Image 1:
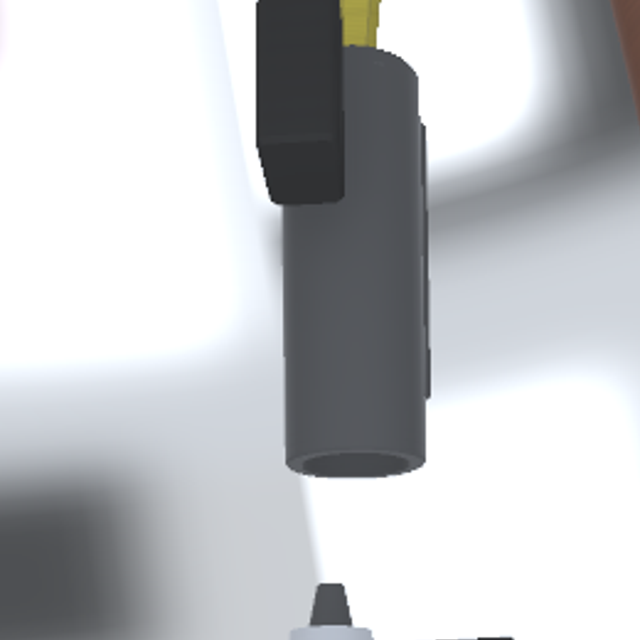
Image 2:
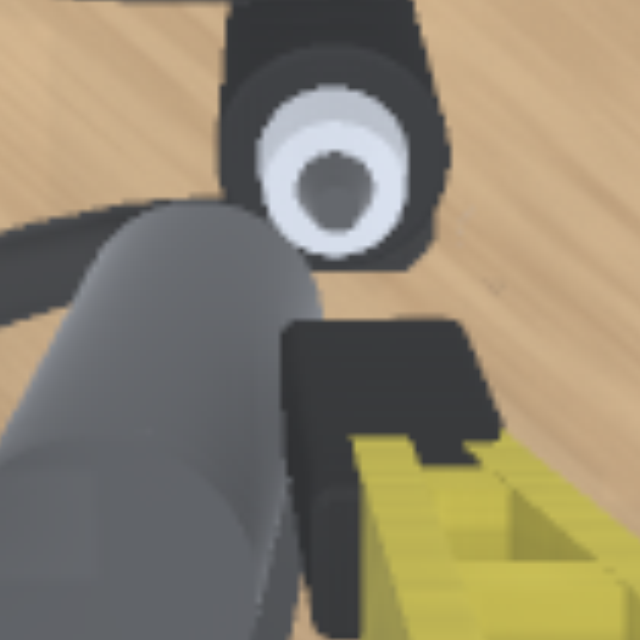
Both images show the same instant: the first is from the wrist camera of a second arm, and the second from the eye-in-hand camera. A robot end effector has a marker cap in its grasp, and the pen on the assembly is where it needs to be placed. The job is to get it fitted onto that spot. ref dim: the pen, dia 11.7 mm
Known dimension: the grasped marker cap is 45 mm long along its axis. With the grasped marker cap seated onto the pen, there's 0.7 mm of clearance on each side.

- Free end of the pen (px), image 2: (336, 210)

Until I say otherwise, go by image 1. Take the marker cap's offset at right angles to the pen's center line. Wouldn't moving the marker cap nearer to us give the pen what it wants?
No

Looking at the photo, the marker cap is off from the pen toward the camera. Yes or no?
Yes
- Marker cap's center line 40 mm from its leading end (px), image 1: (350, 130)

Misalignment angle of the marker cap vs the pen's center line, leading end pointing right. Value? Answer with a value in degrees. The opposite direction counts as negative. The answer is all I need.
0
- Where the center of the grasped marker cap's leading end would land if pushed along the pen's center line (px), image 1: (357, 569)

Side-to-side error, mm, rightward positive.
3 mm
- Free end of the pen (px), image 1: (330, 585)
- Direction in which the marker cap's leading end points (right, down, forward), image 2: [0.17, -0.22, 0.96]
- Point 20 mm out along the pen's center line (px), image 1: (329, 431)
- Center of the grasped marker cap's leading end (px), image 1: (355, 465)
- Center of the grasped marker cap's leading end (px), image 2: (202, 314)

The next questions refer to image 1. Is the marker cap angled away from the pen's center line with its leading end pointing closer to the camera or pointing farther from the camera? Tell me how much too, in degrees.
Farther, 5 degrees
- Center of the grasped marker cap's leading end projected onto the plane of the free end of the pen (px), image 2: (206, 261)
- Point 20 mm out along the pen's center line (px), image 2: (343, 294)
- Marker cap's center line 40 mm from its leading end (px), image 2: (114, 547)

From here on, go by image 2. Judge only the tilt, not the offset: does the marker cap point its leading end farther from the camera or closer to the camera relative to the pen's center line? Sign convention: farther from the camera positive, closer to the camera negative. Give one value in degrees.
0
